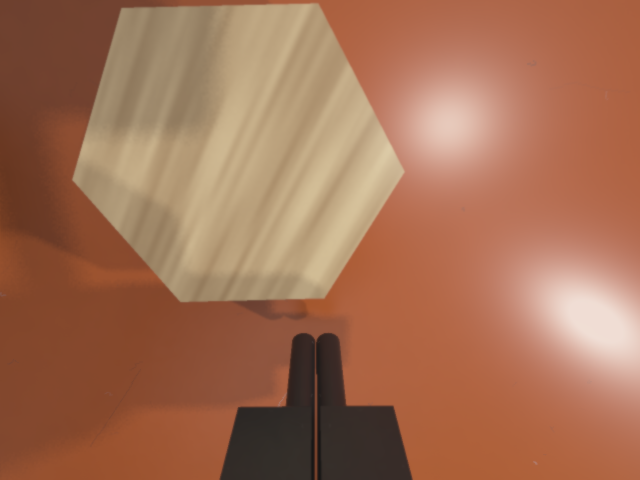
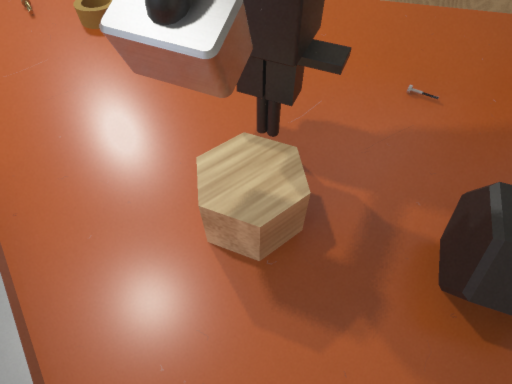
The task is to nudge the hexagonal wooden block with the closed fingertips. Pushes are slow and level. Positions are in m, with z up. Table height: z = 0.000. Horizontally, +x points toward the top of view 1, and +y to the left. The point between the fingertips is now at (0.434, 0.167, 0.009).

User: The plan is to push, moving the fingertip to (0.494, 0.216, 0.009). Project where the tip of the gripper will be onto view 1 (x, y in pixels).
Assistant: (153, 176)

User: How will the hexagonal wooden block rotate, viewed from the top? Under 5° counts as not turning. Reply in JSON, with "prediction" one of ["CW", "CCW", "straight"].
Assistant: {"prediction": "CW"}

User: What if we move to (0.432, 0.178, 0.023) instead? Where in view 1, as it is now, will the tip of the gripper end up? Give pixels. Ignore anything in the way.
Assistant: (283, 371)

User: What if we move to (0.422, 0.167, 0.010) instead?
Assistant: (316, 367)

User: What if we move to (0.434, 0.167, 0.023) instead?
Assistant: (315, 368)
